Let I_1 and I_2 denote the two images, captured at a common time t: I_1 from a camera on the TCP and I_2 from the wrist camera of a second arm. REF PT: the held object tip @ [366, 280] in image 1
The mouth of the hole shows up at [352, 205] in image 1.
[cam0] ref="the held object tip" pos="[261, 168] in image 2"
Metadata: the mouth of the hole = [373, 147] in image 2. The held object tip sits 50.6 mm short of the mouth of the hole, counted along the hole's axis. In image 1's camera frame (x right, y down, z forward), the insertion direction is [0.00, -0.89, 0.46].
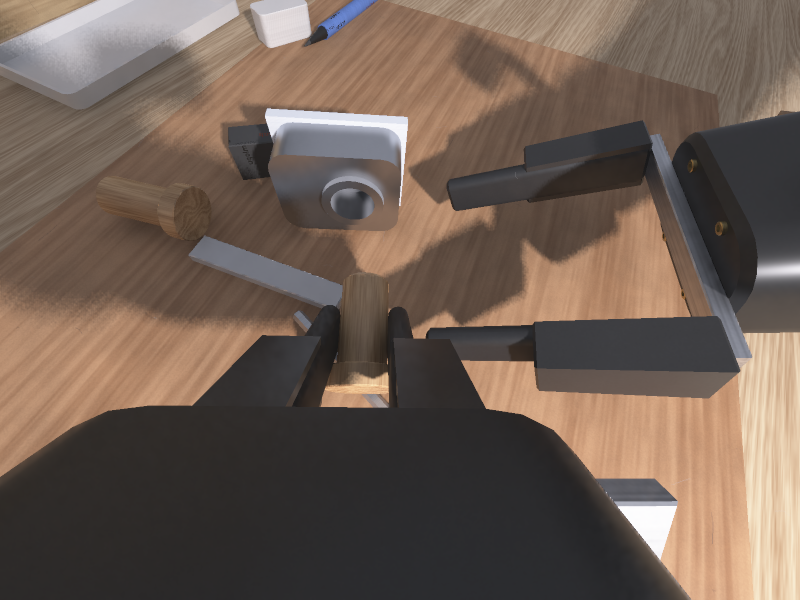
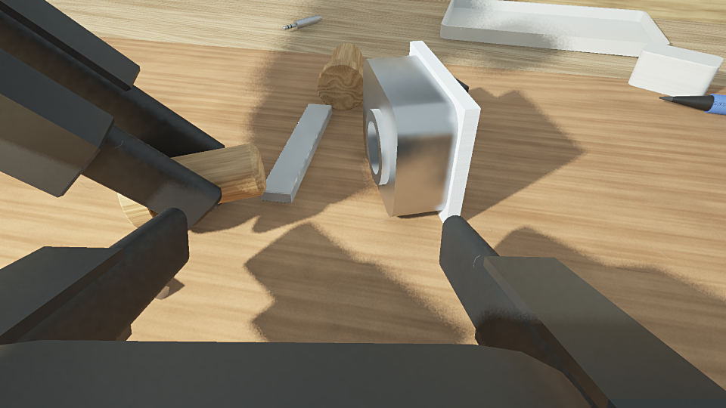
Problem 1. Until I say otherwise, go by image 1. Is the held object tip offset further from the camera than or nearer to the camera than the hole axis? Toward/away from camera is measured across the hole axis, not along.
nearer
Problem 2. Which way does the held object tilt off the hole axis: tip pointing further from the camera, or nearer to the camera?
nearer
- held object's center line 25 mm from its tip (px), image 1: [363, 329]
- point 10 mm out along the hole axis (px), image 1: [351, 218]
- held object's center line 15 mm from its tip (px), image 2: [225, 175]
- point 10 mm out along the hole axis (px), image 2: [351, 150]
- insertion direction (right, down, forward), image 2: [0.98, -0.13, 0.15]
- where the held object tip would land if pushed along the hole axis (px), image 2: [378, 155]
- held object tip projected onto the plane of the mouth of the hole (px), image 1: [370, 202]
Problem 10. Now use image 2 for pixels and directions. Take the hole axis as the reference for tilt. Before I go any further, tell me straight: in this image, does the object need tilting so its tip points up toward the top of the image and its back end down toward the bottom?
No
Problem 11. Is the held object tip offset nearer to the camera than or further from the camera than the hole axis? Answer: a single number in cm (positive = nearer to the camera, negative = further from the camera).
0.95
